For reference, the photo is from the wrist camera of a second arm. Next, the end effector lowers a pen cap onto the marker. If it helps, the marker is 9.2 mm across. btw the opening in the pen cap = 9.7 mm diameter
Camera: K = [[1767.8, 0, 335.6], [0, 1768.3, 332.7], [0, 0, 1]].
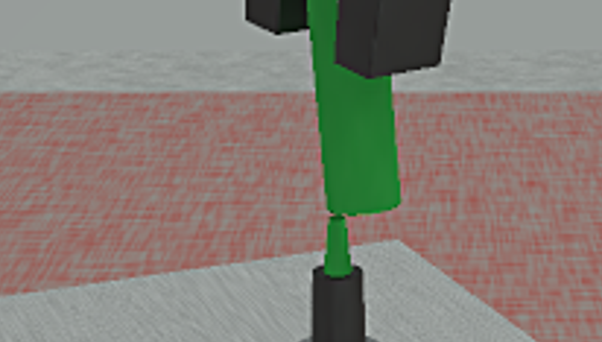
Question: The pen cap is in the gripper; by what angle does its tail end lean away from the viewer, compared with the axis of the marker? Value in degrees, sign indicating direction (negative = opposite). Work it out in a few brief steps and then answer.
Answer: Bottom at (364, 207)
20 mm back along its center line: (353, 83)
If it were straight, that would be at (363, 85)
The difference has a component of 2.9 px away from the viewer
At about 1.55 px/mm, that's 2.9 / 1.55 = 1.9 mm
Its tail end leans asin(1.9 / 20) = 5° that way, so its bottom points toward the viewer
Final answer: 5

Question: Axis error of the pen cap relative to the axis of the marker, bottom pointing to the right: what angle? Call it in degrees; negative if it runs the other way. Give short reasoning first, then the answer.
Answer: Bottom at (364, 207)
20 mm back along its center line: (353, 83)
If it were straight, that would be at (363, 85)
The difference has a component of 10.5 px to the left
At about 6.37 px/mm, that's 10.5 / 6.37 = 1.6 mm
Its tail end leans asin(1.6 / 20) = 5° that way, so its bottom points to the right
Final answer: 5

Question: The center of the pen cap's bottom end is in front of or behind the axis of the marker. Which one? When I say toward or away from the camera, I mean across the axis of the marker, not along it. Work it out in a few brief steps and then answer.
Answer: Bottom at (364, 207), marker at (337, 217)
Gap along the axis ≈ 0.9 mm
Pushed straight on, it lands at (364, 212)
Its miss has a component of 5.4 px away from the viewer
Scale that way ≈ 1.95 px/mm
Offset = 5.4 / 1.95 = 2.8 mm
Final answer: behind

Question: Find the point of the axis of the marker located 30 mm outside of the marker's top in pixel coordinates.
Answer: (335, 31)

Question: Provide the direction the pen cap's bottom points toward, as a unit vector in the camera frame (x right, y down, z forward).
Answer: [0.09, 0.95, 0.28]

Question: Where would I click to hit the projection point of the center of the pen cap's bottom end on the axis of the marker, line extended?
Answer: (337, 212)
